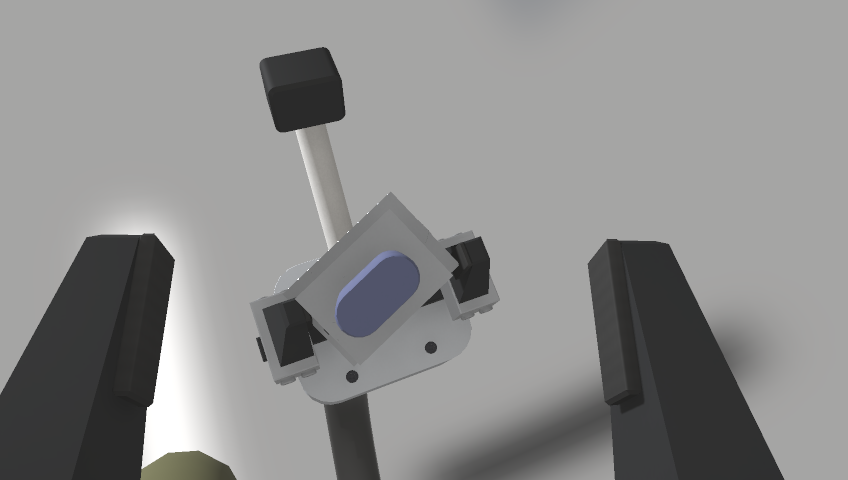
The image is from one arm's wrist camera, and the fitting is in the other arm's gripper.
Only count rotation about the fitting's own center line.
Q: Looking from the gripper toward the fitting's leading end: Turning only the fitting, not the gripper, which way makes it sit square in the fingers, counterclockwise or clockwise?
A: Counterclockwise
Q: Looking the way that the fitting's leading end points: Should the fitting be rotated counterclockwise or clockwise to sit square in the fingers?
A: Counterclockwise
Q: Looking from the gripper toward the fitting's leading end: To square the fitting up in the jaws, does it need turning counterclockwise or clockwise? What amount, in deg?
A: Counterclockwise, 26 degrees
